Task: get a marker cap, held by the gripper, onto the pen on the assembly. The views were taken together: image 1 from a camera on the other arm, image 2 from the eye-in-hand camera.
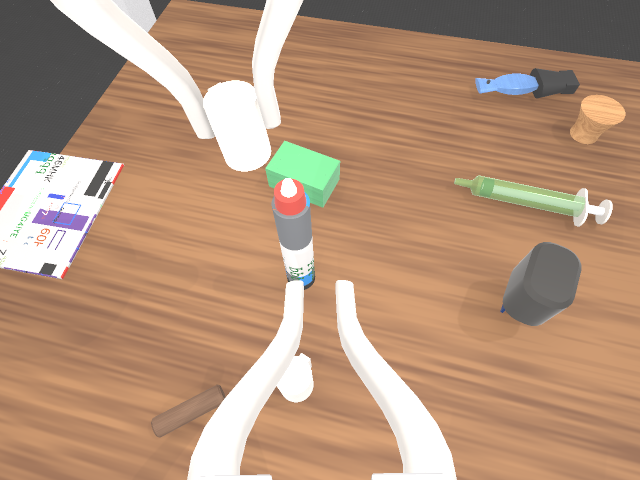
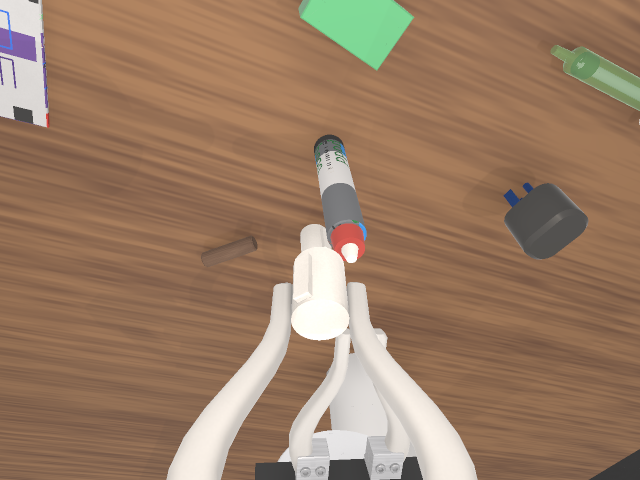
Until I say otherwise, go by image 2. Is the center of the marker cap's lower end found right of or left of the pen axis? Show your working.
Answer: Leading end at (318, 266), pen at (351, 259)
Gap along the axis ≈ 12.1 mm
Pushed straight on, it lands at (316, 246)
Its miss has a component of 32.7 px left
Scale that way ≈ 2.4 px/mm
Offset = 32.7 / 2.4 = 13.6 mm
Answer: Left

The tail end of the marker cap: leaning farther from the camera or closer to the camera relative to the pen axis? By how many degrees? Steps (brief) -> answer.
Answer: If it were straight, the marker cap would be seen about 42° from end-on
It's seen about 39° from end-on
Its tail end leans 42 - 39 = 3° closer to the camera, so its leading end points farther from the camera
Answer: Closer, 3 degrees

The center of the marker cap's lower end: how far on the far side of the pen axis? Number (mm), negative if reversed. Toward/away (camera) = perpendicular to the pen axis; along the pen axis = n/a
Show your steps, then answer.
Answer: Image 2: leading end at (318, 266), pen at (351, 259)
Image 1: leading end at (248, 154), pen at (287, 182)
Let g be the gap along the axis, d the offset away from image 2's camera, and s the offset to the right in image 2
s ≈ -13.6 mm
In image 2 it looks 0.3 mm out along the axis: 0.67 g + 0.74 d + 0.04 s = 0.3
In image 1 it looks 13.7 mm out along the axis: 0.61 g - 0.79 d + 0.09 s = 13.7
Solving: g = 11.9 mm, d = -9.7 mm
Answer: -9.7
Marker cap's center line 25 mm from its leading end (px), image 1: (232, 106)
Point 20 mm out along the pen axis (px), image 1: (283, 151)
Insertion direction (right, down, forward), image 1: [0.02, 0.48, 0.87]
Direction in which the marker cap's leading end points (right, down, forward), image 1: [0.08, 0.52, 0.85]
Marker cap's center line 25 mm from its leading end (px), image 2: (320, 313)
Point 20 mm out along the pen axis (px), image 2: (358, 292)
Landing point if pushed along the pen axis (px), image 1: (252, 172)
